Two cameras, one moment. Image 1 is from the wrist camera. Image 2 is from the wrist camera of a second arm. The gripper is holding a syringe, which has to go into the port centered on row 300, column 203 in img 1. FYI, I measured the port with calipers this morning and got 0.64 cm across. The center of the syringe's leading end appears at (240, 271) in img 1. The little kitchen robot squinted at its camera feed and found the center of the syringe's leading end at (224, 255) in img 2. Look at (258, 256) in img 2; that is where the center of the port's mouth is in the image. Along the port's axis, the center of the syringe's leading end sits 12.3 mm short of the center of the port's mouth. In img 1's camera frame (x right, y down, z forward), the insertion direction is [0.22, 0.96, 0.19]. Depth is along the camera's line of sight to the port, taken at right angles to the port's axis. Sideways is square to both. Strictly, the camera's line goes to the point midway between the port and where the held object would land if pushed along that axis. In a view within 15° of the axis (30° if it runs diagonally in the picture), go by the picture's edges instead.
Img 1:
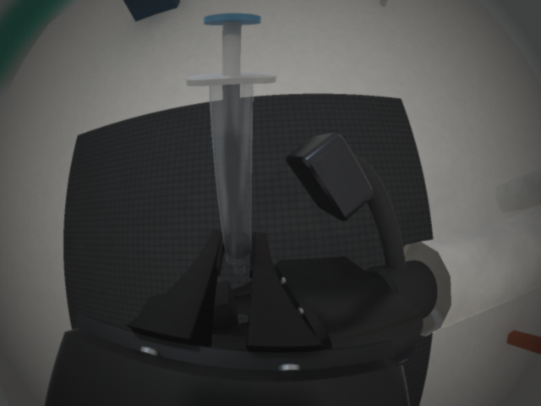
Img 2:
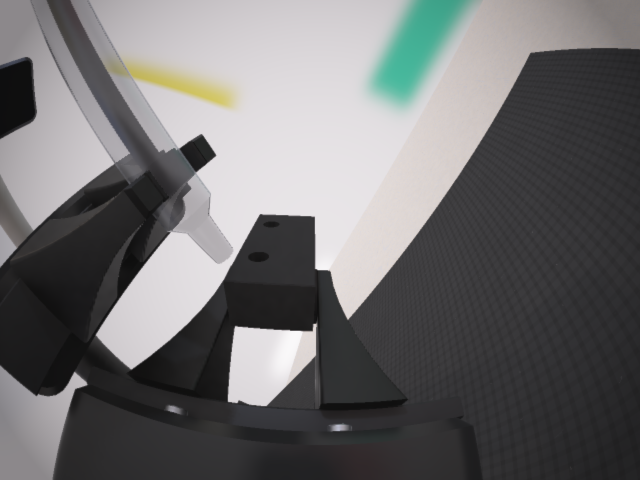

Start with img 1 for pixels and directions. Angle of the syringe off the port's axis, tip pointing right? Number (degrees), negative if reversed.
-3.0
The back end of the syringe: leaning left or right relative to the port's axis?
Right
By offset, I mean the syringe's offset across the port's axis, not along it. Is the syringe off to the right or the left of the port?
It's off to the right.
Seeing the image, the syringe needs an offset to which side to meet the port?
The left
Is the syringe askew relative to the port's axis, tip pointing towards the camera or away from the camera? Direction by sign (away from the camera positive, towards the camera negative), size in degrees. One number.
32.4
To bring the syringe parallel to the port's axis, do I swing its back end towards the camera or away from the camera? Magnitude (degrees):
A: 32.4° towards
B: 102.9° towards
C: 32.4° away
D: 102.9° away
C
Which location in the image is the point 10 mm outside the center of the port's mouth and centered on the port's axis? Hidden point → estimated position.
(196, 284)
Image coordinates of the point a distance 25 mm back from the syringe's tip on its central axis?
(237, 235)
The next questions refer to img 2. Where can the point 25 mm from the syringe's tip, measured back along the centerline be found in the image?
(146, 155)
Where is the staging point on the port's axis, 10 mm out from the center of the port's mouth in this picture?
(257, 225)
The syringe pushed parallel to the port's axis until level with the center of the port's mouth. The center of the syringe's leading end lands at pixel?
(231, 304)
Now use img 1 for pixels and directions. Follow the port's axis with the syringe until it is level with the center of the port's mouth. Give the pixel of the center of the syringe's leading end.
(247, 292)
